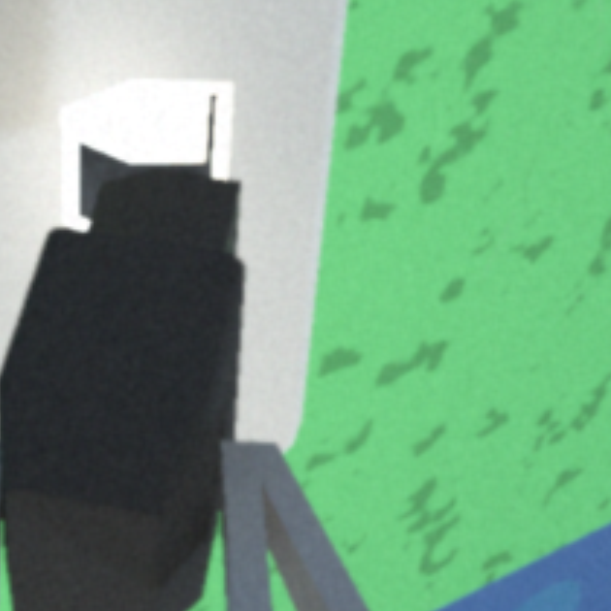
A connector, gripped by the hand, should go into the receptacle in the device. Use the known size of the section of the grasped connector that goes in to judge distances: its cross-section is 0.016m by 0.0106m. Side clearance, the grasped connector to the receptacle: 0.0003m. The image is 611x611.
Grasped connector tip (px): [169, 243]
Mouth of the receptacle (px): [145, 167]
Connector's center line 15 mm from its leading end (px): [129, 394]
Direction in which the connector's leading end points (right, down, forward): [0.21, -0.56, 0.80]
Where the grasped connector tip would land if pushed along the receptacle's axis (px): [166, 150]
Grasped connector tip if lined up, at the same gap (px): [147, 261]

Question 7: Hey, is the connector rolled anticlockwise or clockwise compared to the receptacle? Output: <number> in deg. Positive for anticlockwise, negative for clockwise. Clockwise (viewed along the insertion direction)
1

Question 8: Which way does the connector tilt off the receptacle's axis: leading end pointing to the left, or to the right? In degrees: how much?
Right, 12°

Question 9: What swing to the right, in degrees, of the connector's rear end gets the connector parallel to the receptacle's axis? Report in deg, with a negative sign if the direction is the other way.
12

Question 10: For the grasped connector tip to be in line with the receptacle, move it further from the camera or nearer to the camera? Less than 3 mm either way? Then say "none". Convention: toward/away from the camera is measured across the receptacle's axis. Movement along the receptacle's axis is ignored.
none

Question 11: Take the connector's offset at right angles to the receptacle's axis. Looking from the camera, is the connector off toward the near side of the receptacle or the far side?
Near side
